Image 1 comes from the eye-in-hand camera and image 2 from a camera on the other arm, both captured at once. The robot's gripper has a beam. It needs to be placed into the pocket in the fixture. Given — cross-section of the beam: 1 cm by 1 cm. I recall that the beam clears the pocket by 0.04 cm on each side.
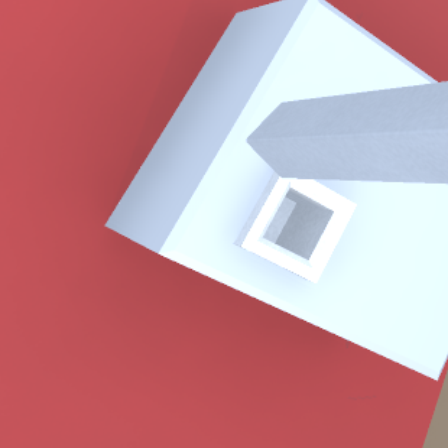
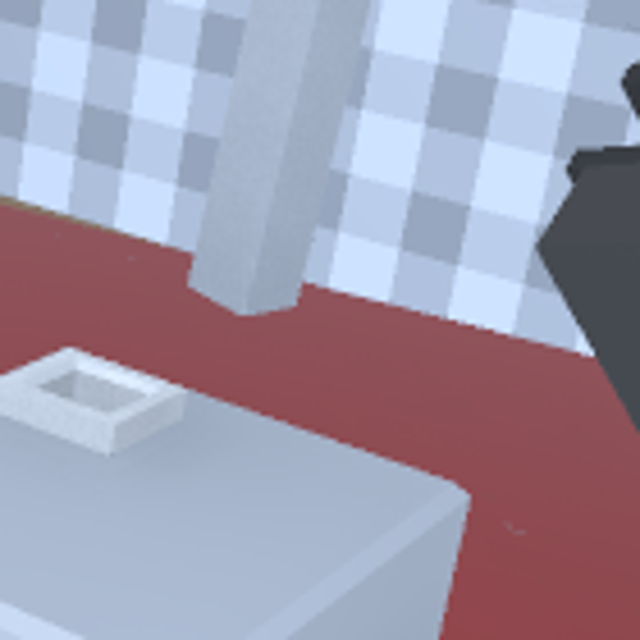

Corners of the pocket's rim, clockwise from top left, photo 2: (31, 381), (77, 361), (151, 387), (105, 409)
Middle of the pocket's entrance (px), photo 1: (301, 224)
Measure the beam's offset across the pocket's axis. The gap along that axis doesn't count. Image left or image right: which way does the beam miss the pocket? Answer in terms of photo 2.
Image right
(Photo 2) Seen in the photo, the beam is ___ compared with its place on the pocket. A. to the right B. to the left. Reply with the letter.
A
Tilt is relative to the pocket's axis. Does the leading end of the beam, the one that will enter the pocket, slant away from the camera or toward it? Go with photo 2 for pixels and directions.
away
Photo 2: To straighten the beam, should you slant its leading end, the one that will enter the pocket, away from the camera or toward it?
toward
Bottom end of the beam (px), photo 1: (283, 140)
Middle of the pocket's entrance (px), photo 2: (91, 384)
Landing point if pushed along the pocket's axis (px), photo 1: (260, 138)
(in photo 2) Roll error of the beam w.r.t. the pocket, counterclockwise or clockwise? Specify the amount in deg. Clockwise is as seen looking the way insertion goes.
15° clockwise
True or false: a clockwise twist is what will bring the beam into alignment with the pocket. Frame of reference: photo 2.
False
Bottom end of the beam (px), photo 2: (241, 295)
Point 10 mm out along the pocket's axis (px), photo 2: (102, 308)
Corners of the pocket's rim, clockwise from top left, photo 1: (292, 187), (336, 212), (310, 261), (264, 238)
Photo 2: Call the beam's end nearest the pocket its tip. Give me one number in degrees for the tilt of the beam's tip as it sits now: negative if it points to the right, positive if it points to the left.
+3°
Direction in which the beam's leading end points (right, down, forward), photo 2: [-0.14, 0.90, 0.40]
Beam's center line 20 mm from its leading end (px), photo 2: (277, 143)
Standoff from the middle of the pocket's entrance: 11 mm
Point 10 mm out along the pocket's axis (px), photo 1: (323, 230)
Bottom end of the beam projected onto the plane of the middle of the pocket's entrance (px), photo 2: (227, 379)
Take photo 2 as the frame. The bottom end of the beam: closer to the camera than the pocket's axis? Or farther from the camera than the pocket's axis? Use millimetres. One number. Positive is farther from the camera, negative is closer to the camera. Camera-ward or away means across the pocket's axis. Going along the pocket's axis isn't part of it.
9
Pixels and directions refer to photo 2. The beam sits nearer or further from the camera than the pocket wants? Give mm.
Further, 9 mm.
